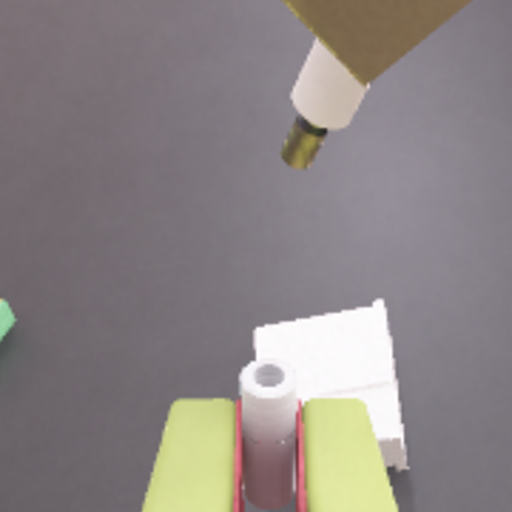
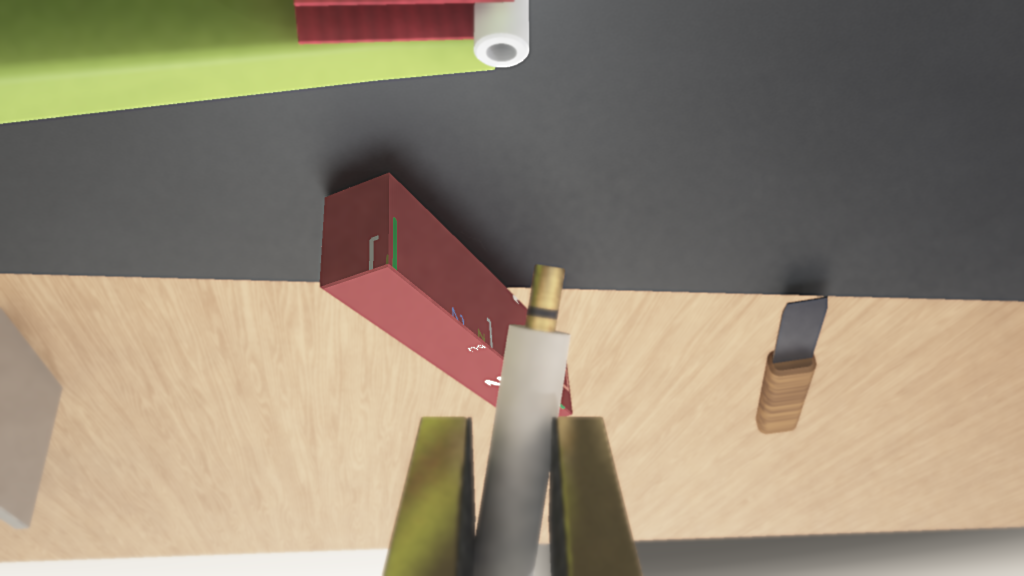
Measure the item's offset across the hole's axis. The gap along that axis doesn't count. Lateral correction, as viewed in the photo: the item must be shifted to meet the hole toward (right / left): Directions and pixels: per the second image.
Left
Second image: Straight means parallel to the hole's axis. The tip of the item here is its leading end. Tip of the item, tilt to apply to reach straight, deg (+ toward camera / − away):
-19.1°
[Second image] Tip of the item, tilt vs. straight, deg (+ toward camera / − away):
19.1°
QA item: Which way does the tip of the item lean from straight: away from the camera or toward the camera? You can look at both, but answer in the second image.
The tip leans 19.1° toward the camera.
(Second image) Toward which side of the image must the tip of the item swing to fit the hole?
Left
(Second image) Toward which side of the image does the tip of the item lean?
Right
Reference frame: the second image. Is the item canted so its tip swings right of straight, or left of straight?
Right
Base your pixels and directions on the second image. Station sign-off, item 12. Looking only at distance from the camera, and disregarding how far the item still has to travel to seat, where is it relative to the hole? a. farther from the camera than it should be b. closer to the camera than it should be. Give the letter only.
a
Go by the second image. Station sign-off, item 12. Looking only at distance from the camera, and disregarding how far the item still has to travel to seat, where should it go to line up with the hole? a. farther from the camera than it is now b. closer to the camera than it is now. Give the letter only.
b
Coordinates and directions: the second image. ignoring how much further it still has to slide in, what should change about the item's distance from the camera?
make it closer
